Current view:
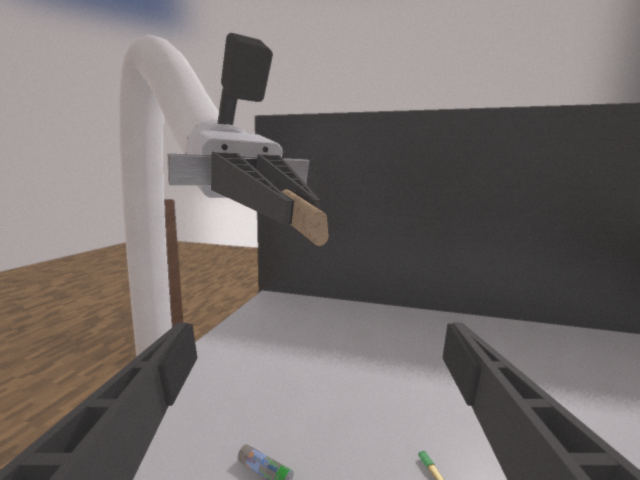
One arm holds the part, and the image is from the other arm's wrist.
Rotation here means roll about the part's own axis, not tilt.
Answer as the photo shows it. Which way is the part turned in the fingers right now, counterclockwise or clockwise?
counterclockwise
